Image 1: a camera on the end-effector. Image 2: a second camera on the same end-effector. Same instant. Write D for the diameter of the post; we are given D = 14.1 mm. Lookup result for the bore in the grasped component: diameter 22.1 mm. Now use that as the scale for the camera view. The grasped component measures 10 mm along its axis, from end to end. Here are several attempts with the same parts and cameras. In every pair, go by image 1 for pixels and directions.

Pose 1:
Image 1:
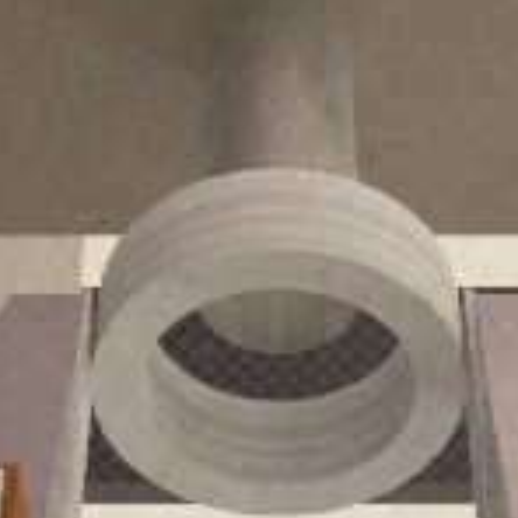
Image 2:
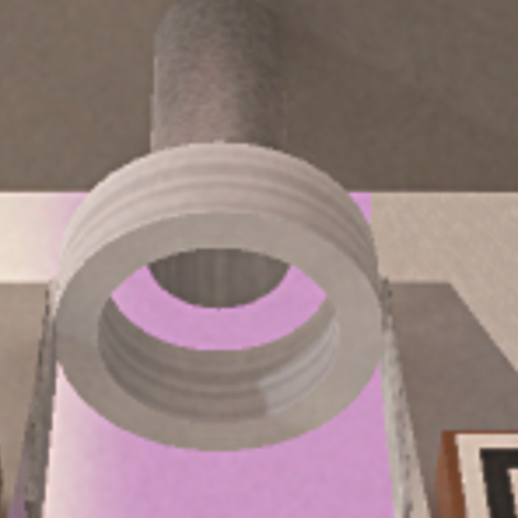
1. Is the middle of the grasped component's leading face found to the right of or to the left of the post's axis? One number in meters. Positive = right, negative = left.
0.0000
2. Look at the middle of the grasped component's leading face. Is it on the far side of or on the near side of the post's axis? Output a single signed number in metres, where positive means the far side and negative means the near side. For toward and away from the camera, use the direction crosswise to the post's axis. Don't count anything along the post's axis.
0.0000
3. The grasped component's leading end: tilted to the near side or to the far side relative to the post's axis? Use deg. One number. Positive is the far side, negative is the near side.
0
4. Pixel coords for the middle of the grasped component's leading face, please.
(278, 308)
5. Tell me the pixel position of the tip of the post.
(278, 293)
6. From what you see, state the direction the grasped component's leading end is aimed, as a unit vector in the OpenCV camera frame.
[0.00, -0.70, 0.71]

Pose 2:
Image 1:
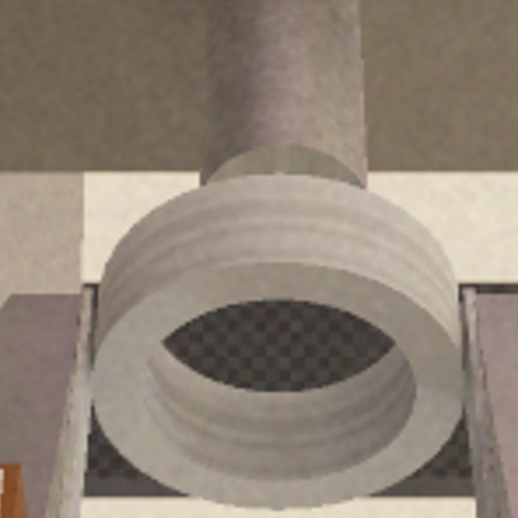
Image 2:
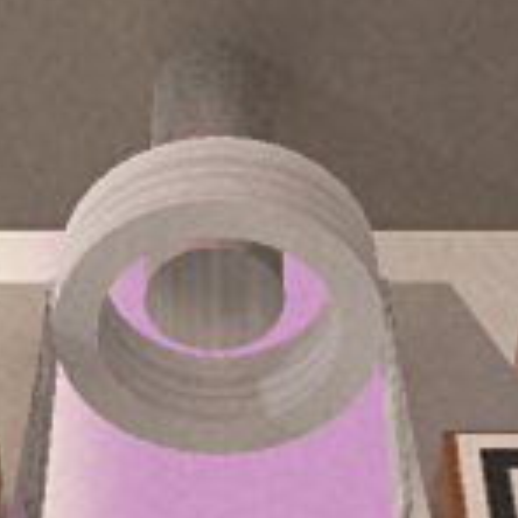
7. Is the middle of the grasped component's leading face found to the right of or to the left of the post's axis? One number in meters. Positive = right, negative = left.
-0.0005
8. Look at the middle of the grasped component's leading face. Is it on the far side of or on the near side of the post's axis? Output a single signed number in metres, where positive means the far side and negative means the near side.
0.0072
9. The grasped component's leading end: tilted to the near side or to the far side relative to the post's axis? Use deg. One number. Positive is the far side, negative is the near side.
-4
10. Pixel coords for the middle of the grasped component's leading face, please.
(278, 305)
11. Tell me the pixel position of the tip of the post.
(283, 213)
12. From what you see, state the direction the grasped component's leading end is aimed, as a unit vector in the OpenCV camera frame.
[0.00, -0.75, 0.66]

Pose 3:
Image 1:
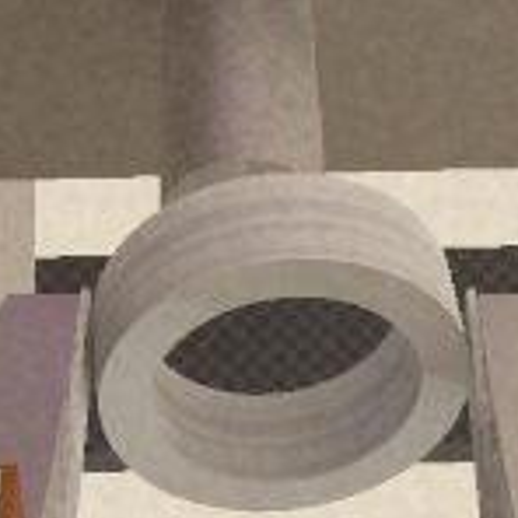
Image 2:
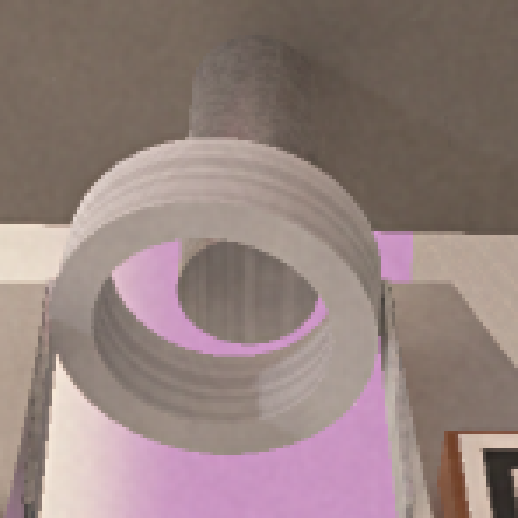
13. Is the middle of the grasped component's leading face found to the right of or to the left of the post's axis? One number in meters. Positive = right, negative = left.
0.0021
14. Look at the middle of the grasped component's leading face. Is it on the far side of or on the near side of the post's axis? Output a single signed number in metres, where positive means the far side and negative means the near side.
0.0060
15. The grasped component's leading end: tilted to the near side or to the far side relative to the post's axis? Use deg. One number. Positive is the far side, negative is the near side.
-2
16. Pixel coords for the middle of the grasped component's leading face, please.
(272, 306)
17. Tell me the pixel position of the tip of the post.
(243, 225)
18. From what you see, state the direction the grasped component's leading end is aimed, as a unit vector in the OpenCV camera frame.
[-0.11, -0.74, 0.67]
